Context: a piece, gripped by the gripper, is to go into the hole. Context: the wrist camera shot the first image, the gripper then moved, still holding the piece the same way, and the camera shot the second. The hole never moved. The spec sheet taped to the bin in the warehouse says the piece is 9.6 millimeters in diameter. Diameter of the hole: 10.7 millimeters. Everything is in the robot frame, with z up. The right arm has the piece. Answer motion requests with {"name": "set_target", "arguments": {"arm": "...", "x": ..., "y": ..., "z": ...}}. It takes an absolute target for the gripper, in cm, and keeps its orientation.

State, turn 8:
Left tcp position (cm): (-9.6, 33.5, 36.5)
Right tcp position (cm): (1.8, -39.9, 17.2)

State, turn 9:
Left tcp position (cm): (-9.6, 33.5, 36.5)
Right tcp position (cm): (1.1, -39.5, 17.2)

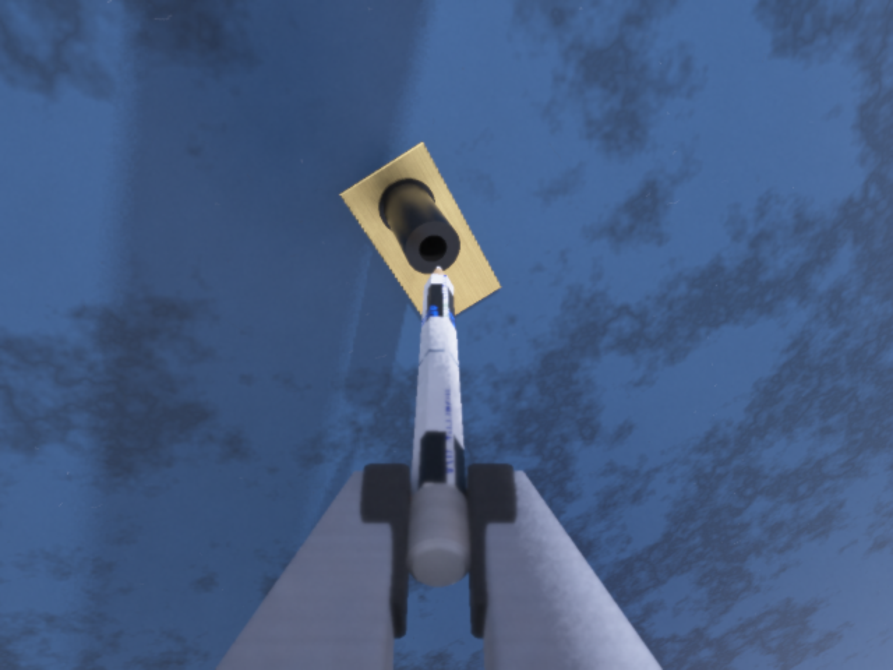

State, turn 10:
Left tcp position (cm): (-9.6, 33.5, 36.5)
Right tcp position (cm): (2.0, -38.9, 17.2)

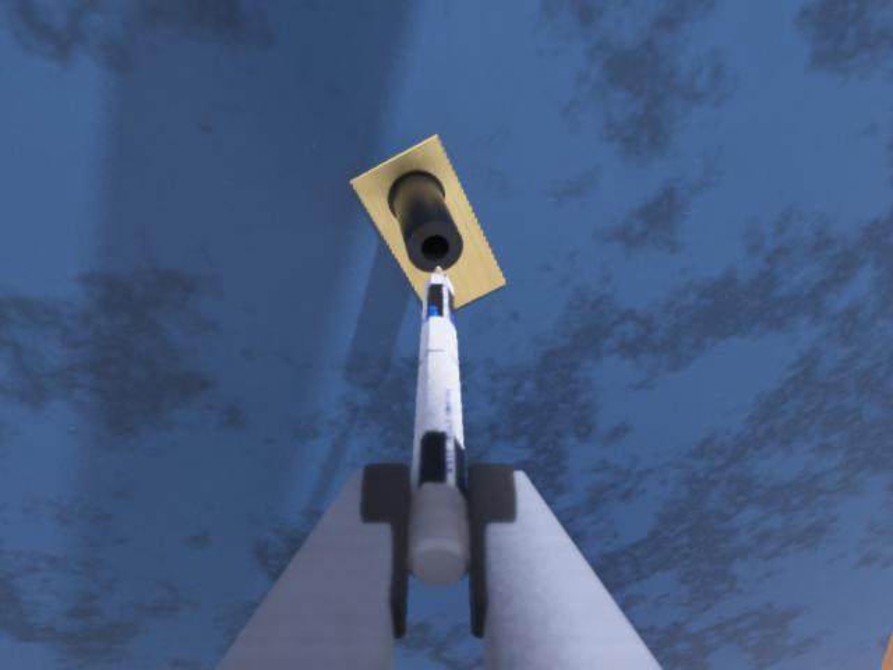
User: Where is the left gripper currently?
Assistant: (-9.6, 33.5, 36.5)
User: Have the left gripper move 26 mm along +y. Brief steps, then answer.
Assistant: Now at (-9.6, 33.5, 36.5)
Move by (0.0, 2.6, 0.0)
x: -9.6 + 0.0 = -9.6
y: 33.5 + 2.6 = 36.1
z: 36.5 + 0.0 = 36.5
=> {"name": "set_target", "arguments": {"arm": "left", "x": -9.6, "y": 36.1, "z": 36.5}}
